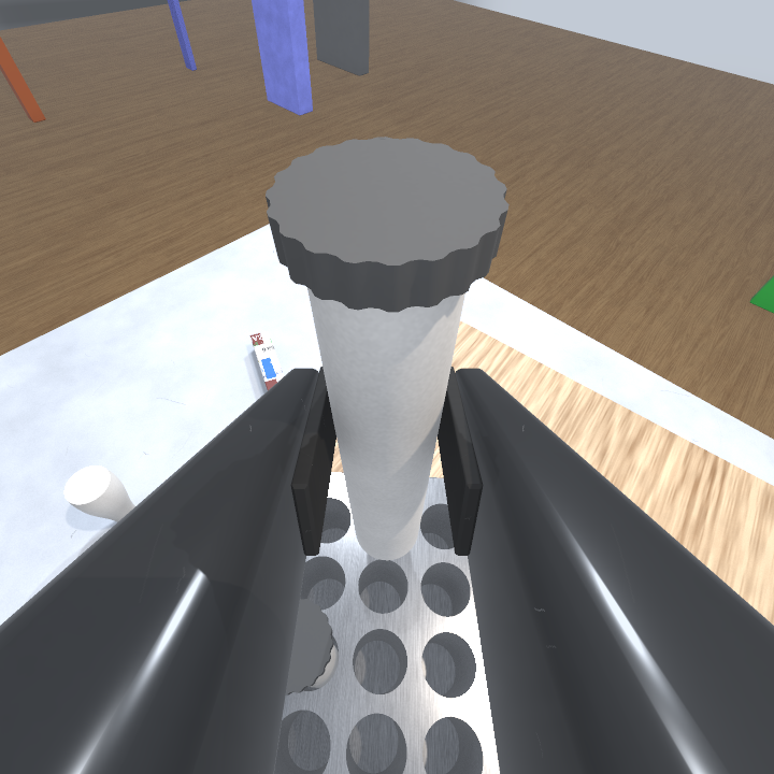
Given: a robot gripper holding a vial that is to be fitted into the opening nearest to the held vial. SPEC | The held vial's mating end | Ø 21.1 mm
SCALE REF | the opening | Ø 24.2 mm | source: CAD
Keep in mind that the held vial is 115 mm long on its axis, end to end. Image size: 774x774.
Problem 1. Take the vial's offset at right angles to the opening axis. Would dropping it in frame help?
Yes
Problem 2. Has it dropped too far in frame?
No
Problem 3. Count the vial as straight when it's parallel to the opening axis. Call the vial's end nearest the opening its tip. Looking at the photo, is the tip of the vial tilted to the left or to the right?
To the right.
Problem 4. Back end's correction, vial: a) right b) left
a
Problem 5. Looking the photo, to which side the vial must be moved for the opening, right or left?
Right
